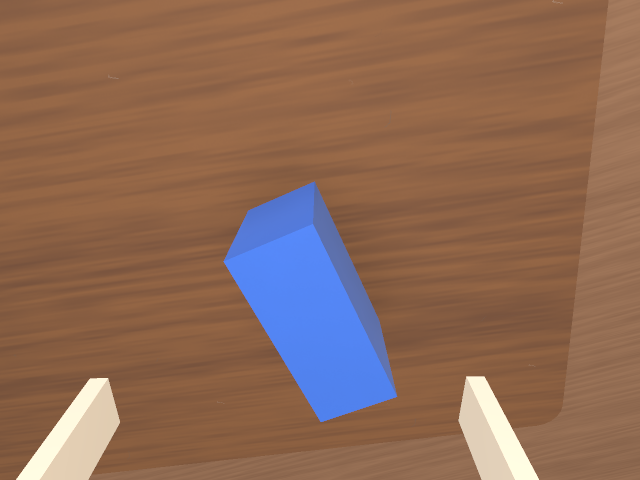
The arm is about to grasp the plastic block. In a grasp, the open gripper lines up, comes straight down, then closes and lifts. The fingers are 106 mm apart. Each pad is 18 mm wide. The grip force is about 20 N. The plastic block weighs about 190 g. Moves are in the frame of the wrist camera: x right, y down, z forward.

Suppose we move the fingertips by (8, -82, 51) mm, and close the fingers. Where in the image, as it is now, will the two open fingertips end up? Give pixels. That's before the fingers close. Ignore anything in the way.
(193, 164) and (439, 162)

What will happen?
The fingers miss it, and close on air.

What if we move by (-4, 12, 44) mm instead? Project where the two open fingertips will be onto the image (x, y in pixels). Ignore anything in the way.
(159, 387) and (414, 386)

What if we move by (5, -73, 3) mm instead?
(135, 163) and (473, 161)
